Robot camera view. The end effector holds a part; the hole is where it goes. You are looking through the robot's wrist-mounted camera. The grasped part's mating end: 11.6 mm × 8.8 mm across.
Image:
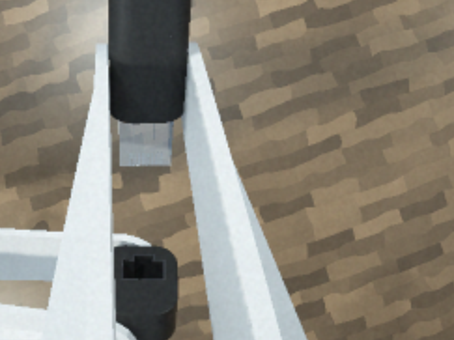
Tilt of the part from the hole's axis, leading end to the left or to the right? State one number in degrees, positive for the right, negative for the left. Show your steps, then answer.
Leading end at (144, 156)
30 mm back along its center line: (147, 44)
If it were straight, that would be at (145, 44)
The difference has a component of 2.7 px to the right
At about 4.91 px/mm, that's 2.7 / 4.91 = 0.5 mm
Its back end leans asin(0.5 / 30) = 1° that way, so its leading end points to the left
=> -1
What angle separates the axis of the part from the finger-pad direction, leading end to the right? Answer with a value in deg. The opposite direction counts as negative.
-1
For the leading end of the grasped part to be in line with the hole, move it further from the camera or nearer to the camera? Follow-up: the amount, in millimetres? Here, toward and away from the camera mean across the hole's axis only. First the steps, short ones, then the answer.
Leading end at (144, 156), hole at (143, 269)
Gap along the axis ≈ 48.5 mm
Pushed straight in, it lands at (143, 283)
Its miss has a component of 14.0 px nearer to the camera
Scale that way ≈ 2.67 px/mm
Offset = 14.0 / 2.67 = 5.2 mm
=> 5.2 mm further
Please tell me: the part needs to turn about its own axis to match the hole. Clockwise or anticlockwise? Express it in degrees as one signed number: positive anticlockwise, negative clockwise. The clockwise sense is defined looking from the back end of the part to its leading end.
-5
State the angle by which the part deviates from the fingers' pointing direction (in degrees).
92
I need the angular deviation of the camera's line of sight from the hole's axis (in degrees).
38
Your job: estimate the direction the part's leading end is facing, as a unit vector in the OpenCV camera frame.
[-0.02, 0.86, 0.52]
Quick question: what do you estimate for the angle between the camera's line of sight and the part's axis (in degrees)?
49
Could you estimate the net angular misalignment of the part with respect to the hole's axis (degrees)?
1
